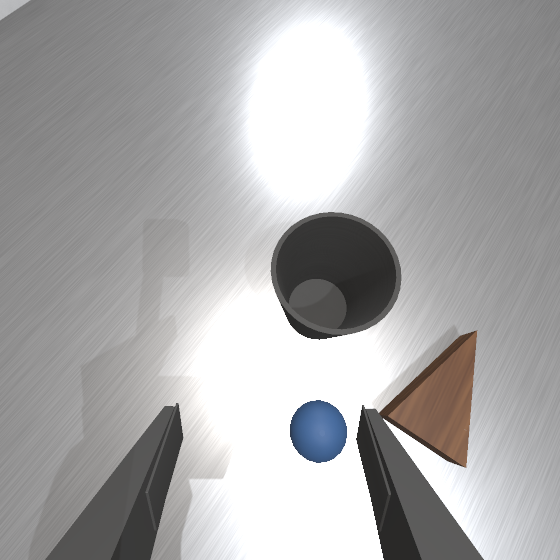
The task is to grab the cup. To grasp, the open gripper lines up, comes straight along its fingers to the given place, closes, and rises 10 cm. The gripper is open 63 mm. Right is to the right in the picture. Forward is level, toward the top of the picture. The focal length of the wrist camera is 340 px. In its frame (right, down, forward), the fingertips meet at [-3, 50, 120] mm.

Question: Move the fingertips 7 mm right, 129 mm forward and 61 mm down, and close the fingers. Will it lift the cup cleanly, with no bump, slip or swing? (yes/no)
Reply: no
